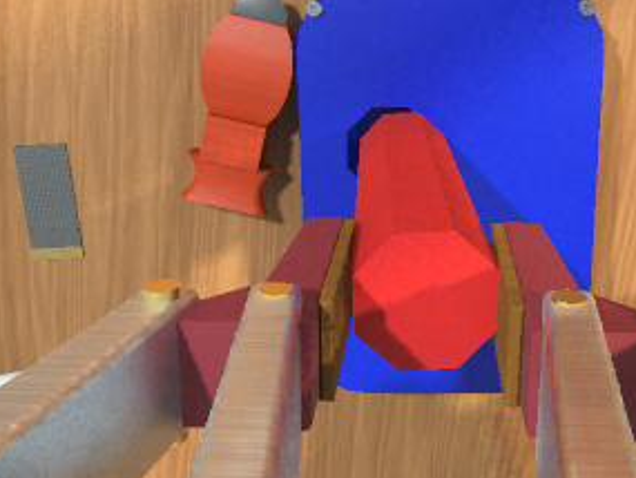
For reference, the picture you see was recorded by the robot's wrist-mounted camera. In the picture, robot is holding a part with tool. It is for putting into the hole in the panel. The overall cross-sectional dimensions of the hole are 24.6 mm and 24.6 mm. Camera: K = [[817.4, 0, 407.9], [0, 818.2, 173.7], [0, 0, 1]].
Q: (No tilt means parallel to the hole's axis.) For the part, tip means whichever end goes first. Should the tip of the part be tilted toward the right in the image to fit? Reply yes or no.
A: yes
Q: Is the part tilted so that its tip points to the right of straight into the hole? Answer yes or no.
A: no
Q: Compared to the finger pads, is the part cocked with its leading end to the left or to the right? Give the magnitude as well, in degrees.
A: 4 degrees left
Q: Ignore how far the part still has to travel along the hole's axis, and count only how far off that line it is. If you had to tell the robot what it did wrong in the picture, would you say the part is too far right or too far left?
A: I'd say it's too far right.
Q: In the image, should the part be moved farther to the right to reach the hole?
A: No
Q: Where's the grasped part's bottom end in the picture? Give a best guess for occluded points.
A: (402, 154)
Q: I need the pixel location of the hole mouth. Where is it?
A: (390, 150)
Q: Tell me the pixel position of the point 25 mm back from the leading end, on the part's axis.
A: (406, 176)
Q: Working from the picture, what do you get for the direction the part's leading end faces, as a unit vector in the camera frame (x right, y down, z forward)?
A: [-0.04, -0.25, 0.97]
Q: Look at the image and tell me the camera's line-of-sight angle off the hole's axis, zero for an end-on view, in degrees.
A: 13
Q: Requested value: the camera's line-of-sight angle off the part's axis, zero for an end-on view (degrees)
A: 13
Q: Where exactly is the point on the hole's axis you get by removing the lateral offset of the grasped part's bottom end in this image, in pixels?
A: (389, 153)
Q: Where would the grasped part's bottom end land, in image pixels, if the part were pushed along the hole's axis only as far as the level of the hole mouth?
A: (403, 150)
